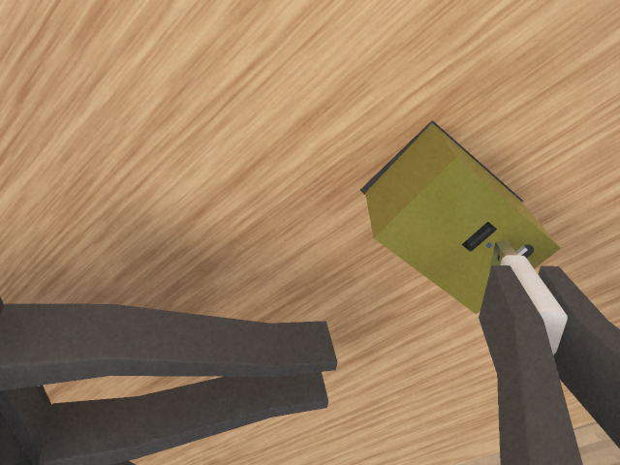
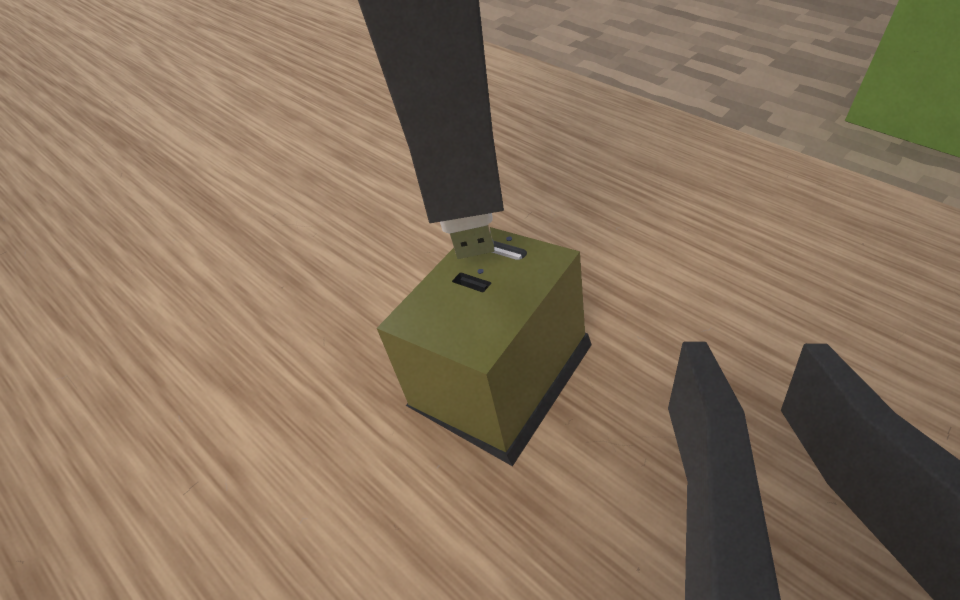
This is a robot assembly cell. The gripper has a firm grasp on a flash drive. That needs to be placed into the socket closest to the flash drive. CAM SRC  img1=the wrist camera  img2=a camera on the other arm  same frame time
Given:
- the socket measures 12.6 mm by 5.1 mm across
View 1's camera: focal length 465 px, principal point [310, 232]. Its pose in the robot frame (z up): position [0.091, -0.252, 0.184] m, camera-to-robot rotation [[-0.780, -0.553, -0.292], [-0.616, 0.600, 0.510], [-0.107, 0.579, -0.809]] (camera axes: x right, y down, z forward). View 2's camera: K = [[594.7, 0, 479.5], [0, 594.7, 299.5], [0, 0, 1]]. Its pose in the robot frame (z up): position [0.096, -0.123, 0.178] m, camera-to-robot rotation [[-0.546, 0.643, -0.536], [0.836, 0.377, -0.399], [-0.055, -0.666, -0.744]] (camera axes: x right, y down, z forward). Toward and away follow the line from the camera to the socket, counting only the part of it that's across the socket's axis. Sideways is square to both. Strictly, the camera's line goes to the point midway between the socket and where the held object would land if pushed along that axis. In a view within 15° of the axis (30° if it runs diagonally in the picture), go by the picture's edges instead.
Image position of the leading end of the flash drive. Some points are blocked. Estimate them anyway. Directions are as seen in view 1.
[498, 256]
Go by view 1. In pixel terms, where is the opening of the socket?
[479, 237]
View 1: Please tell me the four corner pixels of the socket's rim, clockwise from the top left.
[461, 244], [488, 221], [497, 229], [470, 252]
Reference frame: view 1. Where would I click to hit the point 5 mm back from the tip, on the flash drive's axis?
[503, 263]
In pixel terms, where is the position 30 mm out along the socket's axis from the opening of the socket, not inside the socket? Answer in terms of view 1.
[507, 286]
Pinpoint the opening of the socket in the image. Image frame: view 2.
[471, 282]
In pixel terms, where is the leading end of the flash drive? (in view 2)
[475, 251]
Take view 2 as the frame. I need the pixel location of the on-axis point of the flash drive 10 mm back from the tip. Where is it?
[468, 226]
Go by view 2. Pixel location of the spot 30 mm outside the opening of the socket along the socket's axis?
[453, 204]
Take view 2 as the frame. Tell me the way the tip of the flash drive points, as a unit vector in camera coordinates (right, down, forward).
[0.20, 0.68, 0.70]
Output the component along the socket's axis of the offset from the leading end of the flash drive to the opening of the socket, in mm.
8 mm
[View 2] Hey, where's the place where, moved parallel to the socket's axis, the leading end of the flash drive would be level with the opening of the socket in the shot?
[479, 270]
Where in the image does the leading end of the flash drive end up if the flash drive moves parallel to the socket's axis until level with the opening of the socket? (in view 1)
[491, 244]
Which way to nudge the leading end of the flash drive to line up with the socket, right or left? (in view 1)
Left
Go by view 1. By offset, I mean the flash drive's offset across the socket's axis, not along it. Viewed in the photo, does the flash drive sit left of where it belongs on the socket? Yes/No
No
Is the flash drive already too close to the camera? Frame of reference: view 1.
No
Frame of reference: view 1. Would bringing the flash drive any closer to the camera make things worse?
No
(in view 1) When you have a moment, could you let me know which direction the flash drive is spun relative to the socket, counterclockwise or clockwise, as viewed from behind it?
Counterclockwise
